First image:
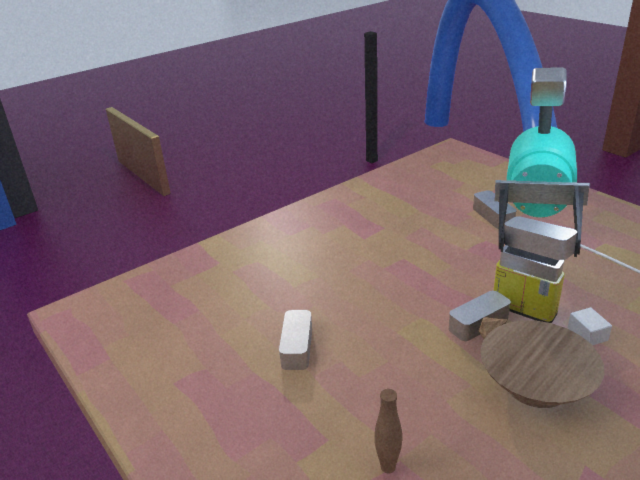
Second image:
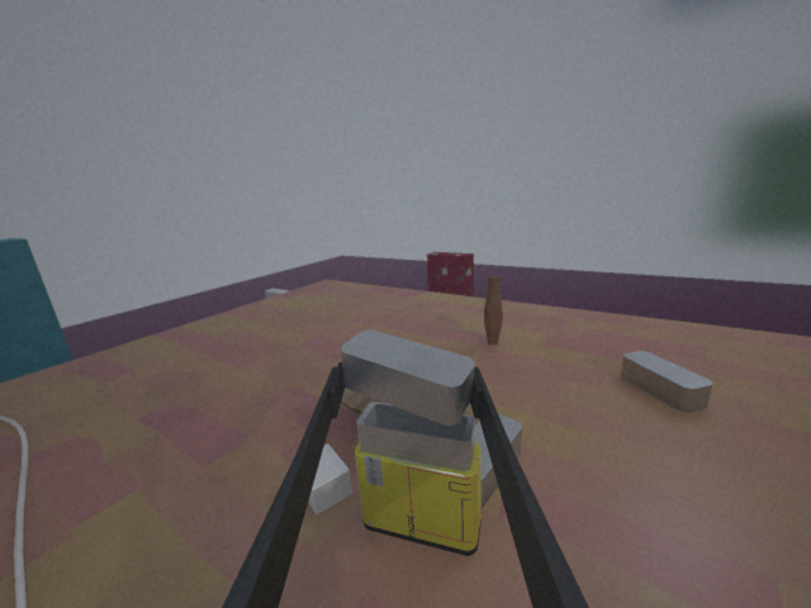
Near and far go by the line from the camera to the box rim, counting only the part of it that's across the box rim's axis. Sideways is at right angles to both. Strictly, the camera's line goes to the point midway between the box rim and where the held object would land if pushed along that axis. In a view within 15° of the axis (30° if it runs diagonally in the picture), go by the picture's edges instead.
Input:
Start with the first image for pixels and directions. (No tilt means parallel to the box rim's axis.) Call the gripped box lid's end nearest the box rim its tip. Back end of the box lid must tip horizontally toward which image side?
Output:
Right
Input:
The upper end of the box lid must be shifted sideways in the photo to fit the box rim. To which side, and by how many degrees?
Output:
Right, 5°
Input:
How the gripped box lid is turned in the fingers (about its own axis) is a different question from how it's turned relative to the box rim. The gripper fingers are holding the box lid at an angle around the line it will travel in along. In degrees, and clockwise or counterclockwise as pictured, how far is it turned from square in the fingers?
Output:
28 degrees, clockwise
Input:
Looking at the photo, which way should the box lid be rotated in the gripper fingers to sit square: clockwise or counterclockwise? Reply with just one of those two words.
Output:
counterclockwise
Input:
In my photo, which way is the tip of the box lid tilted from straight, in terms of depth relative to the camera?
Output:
Toward the camera
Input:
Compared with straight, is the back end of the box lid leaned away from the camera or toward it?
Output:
Away from the camera
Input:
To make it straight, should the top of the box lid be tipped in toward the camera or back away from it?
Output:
It should be tipped 6 degrees in toward the camera.
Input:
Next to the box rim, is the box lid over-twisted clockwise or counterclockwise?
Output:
clockwise
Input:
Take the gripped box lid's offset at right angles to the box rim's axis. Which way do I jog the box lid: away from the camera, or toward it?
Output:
away
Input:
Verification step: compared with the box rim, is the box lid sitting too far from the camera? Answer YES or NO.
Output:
NO
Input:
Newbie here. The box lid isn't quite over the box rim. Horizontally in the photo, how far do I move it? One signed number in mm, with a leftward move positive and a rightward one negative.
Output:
+4.3 mm
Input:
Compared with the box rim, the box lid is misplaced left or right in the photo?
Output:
Right
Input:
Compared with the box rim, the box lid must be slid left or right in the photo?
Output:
Left
